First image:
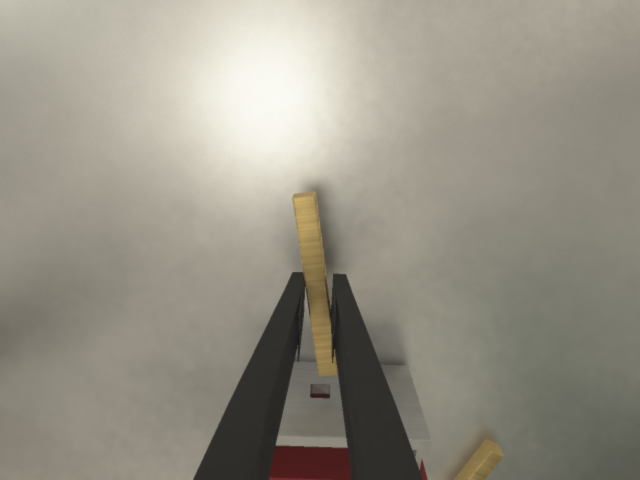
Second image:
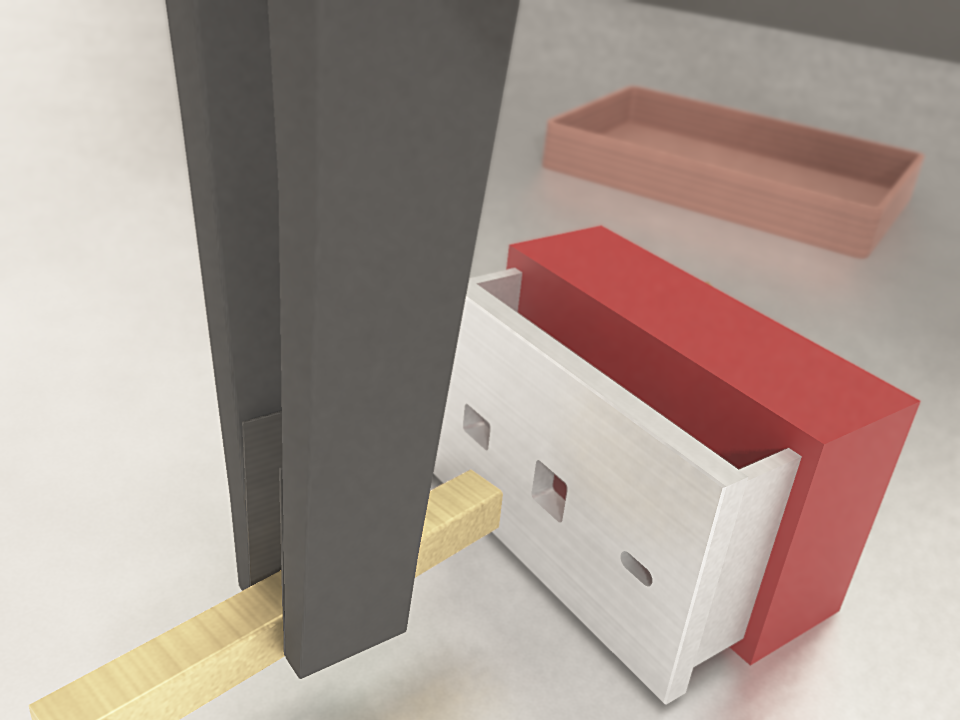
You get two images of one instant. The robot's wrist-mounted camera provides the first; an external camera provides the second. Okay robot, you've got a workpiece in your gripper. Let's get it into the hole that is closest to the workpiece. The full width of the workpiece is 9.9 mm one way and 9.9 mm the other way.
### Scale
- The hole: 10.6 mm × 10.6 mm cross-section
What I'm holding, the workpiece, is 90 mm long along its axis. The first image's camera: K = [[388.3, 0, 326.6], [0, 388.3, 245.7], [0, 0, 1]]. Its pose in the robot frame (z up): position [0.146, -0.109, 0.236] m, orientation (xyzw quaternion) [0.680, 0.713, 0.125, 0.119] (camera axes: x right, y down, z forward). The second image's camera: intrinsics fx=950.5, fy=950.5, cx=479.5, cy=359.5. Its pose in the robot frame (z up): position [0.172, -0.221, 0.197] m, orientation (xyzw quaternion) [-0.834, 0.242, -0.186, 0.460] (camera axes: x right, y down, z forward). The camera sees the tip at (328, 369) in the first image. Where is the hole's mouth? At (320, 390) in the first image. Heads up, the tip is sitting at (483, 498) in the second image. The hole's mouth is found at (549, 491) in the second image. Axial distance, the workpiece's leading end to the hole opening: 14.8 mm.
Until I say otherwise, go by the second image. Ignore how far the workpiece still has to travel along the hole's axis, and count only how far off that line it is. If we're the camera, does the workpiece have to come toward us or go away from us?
toward us
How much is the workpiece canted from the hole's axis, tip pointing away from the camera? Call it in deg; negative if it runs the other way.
6
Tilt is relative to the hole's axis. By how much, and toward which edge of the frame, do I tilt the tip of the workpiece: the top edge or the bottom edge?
7° toward the bottom edge
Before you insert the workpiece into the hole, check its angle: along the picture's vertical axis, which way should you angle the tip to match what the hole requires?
Down
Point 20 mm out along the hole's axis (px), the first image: (322, 358)
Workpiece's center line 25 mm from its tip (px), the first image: (322, 326)
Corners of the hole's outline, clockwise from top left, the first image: (310, 383), (330, 384), (330, 398), (309, 397)
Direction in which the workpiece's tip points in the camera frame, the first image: [0.11, 0.94, 0.33]
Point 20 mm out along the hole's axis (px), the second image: (471, 521)
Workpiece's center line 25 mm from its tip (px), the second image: (389, 552)
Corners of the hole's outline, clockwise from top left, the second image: (536, 457), (568, 485), (561, 525), (530, 497)
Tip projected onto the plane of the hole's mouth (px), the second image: (540, 477)
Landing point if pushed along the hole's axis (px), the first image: (326, 393)
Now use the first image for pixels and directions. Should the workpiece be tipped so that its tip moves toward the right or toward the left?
Its tip should move toward the left.
